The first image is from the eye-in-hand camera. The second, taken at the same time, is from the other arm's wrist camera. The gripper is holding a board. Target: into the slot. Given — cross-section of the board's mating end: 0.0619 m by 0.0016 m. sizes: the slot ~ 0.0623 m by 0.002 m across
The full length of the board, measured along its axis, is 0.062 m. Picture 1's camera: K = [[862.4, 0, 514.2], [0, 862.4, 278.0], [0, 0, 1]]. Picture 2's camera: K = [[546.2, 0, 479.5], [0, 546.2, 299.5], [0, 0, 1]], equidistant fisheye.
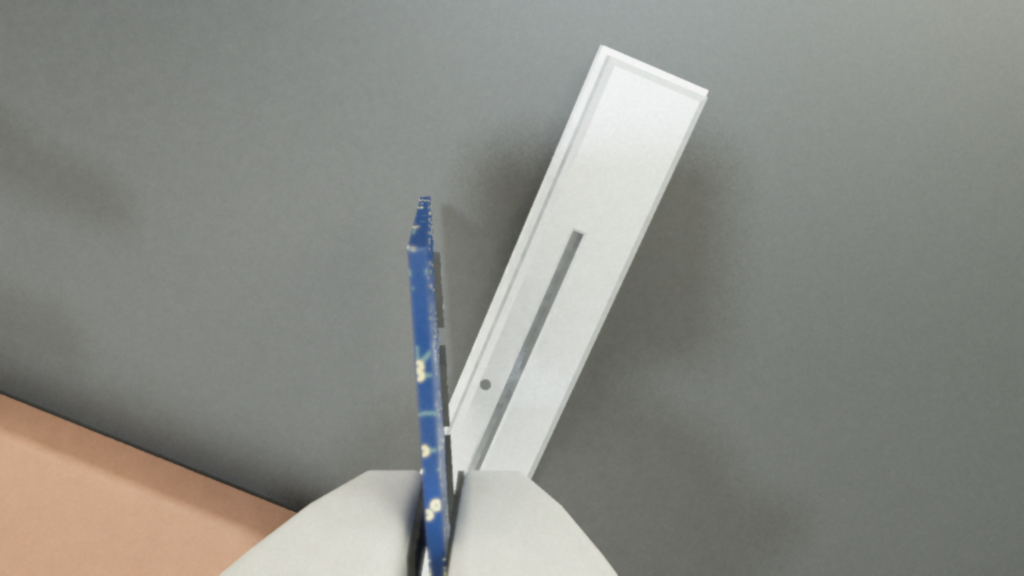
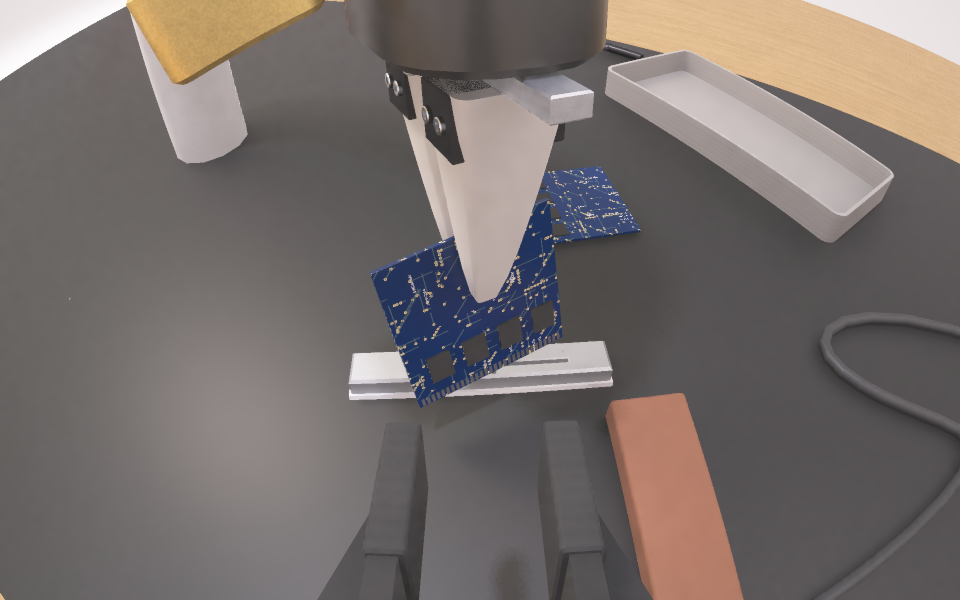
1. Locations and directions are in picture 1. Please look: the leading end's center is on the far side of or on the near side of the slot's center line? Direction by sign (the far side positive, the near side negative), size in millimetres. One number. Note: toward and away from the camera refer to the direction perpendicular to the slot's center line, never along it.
-4.1

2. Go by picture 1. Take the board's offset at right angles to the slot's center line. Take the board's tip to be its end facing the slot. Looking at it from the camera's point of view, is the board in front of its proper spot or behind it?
front

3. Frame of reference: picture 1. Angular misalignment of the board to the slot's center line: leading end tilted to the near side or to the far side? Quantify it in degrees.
7° to the far side

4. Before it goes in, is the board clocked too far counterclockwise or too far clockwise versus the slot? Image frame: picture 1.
counterclockwise

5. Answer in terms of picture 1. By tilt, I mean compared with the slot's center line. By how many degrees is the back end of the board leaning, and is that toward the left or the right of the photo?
4°, toward the right.

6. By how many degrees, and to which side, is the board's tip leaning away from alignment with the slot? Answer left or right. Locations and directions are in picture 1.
4 degrees, left

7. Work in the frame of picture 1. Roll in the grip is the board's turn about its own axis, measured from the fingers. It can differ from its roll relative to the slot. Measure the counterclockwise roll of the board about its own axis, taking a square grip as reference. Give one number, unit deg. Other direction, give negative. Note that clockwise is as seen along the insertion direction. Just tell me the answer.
3
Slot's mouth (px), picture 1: [508, 392]
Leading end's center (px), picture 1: [437, 387]
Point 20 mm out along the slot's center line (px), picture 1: [506, 445]
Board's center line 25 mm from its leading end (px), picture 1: [437, 441]
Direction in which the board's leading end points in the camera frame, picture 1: [-0.09, -0.16, 0.98]
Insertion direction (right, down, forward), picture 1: [0.00, -0.28, 0.96]
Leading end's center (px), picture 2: [493, 370]
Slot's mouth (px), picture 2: [493, 363]
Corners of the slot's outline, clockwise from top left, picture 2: [418, 365], [566, 357], [566, 361], [418, 369]
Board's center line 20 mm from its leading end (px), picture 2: [484, 332]
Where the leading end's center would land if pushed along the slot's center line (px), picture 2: [493, 388]
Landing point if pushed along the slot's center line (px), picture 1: [442, 363]

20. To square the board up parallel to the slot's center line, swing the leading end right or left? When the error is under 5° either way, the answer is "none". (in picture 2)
Left

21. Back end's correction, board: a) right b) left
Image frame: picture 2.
a
